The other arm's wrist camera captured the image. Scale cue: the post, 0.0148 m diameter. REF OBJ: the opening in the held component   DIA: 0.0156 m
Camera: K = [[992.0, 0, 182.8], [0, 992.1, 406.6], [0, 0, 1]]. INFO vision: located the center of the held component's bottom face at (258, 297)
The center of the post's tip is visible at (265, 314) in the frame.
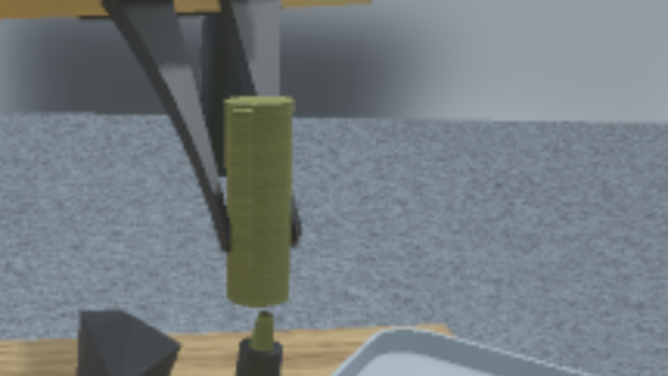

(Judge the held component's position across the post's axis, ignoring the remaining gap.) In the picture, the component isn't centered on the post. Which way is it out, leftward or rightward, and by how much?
Leftward, 3 mm
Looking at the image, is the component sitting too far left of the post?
Yes
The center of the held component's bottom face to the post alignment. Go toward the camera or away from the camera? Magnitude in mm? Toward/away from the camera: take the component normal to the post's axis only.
Hard to tell from this view: somewhere between 14 mm toward and 4 mm toward. A closer look or another angle would help.
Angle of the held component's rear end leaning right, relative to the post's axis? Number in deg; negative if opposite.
-6
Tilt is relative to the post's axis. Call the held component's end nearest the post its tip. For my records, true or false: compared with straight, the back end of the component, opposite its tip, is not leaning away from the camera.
False
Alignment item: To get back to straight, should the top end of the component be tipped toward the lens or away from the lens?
The top end should be tipped 4° toward the lens.
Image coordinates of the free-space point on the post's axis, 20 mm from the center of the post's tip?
(272, 250)
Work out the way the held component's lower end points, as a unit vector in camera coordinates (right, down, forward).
[0.03, 0.91, 0.41]
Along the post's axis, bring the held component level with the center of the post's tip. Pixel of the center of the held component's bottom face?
(257, 305)
